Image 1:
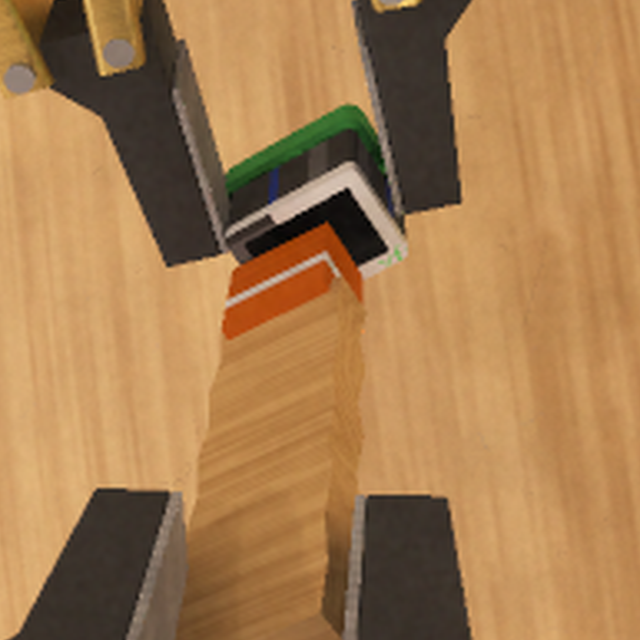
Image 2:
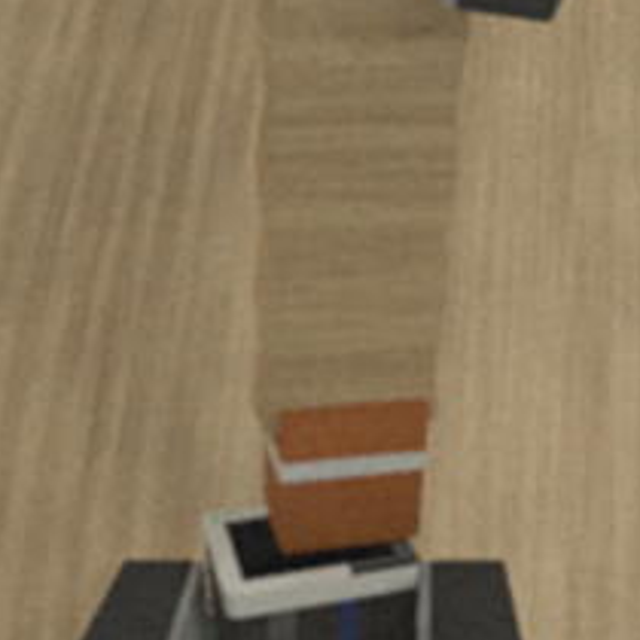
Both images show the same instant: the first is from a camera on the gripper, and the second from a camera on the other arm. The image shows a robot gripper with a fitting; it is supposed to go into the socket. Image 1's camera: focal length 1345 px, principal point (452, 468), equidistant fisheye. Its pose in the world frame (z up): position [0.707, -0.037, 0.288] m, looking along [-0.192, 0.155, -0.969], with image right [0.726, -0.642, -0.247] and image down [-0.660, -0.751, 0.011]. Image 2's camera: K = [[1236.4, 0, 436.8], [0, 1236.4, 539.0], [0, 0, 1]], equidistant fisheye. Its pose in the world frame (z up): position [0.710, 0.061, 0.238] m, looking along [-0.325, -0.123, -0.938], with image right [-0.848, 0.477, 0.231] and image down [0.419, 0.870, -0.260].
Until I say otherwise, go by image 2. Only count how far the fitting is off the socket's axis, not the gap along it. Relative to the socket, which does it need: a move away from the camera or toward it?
toward

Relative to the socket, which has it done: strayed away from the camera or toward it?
away

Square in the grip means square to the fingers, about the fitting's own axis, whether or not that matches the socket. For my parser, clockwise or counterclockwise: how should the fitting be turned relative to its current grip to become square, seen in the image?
clockwise

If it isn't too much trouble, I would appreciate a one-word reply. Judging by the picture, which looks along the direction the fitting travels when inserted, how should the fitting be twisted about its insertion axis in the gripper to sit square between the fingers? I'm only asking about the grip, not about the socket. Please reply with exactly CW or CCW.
CW

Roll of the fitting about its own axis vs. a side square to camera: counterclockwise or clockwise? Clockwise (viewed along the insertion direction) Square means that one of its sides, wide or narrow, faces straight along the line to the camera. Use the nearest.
Counterclockwise

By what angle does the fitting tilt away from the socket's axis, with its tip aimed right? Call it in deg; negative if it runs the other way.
-2.5

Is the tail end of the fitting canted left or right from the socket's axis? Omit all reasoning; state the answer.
Right

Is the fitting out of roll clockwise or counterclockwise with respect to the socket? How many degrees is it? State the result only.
1.0 deg clockwise
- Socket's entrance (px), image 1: (316, 247)
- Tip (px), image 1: (298, 270)
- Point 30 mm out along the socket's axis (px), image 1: (315, 347)
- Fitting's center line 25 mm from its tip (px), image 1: (288, 358)
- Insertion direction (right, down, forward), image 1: [-0.08, -0.60, 0.80]
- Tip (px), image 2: (339, 521)
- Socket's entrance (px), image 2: (308, 539)
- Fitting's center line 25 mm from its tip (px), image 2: (347, 339)
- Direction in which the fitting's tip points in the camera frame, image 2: [-0.08, 0.83, 0.56]
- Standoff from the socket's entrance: 0.5 mm
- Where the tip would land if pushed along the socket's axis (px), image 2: (339, 525)
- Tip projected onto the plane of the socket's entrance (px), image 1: (298, 269)
